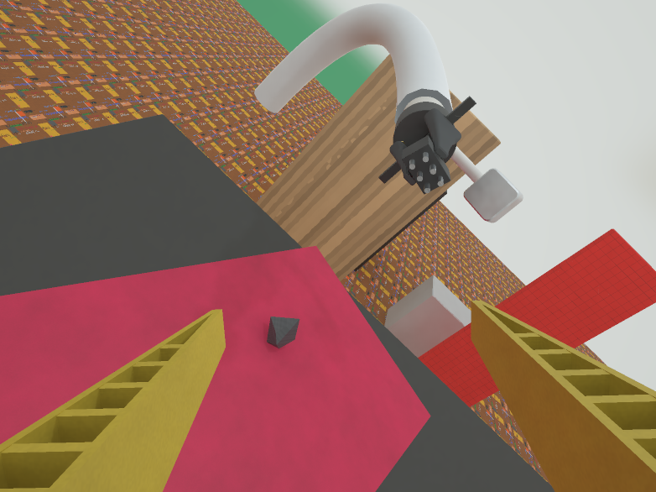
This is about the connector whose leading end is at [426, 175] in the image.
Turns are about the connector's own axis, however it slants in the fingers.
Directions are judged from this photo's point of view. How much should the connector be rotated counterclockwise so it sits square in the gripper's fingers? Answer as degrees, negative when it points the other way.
12
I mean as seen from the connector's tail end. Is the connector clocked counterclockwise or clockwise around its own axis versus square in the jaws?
Counterclockwise
